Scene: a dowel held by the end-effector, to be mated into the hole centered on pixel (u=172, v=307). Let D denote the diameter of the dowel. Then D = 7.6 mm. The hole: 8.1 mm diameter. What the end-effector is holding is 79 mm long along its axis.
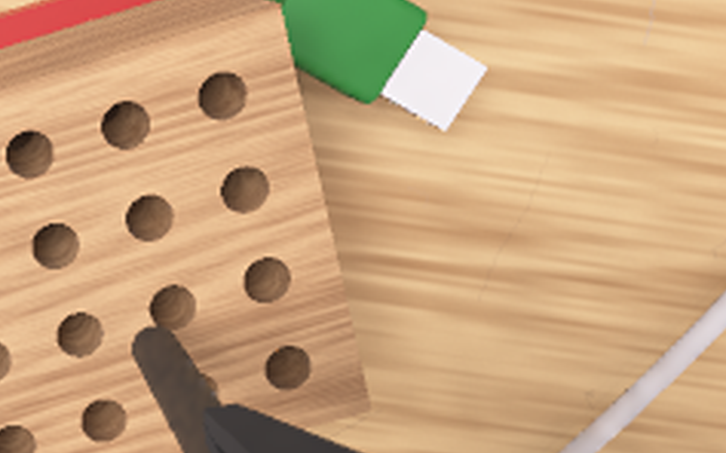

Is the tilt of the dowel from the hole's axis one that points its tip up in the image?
No
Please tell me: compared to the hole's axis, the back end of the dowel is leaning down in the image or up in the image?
Up
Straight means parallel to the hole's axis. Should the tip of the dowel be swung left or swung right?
It should be swung left.
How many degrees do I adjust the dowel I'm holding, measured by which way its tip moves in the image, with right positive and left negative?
-4°
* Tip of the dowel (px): (155, 348)
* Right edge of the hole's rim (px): (196, 308)
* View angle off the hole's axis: 20 deg
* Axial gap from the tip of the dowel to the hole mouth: 17.3 mm
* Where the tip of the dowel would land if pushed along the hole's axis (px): (135, 318)
